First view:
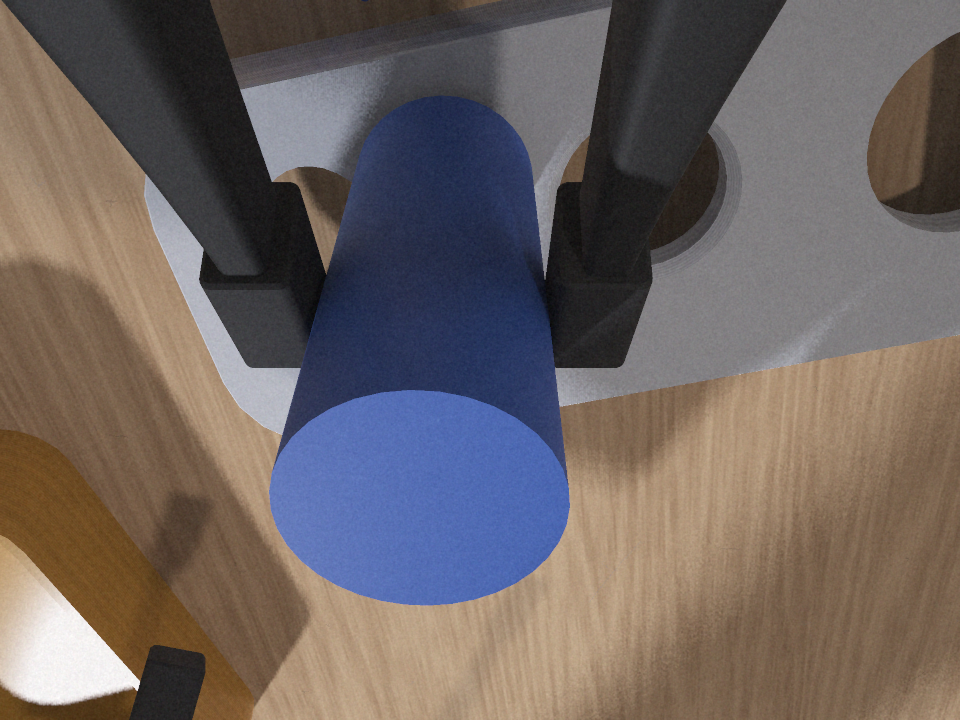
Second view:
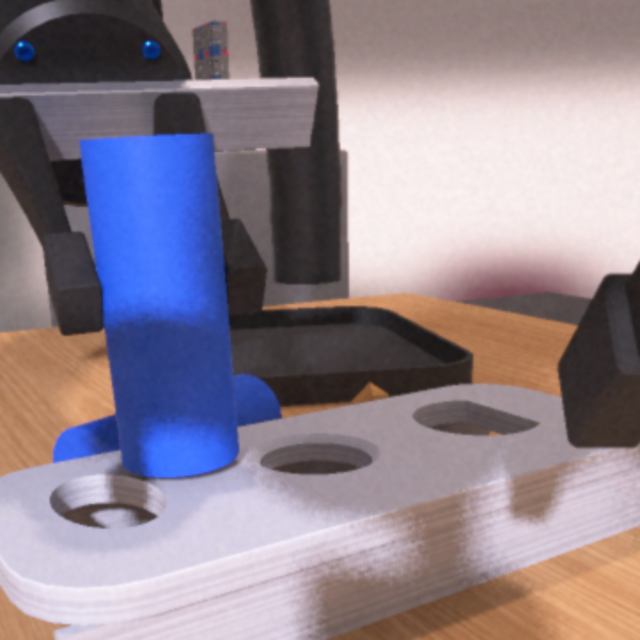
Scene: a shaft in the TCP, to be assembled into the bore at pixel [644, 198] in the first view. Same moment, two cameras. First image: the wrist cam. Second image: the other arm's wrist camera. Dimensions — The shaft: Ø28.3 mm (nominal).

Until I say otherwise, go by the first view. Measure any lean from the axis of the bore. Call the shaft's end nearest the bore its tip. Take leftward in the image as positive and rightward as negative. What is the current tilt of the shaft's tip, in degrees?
-2°

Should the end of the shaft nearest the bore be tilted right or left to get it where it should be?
left

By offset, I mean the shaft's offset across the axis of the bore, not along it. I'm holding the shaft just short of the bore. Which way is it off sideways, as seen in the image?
Left.

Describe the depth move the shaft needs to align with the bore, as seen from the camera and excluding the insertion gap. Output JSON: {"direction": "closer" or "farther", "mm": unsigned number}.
{"direction": "farther", "mm": 13.3}
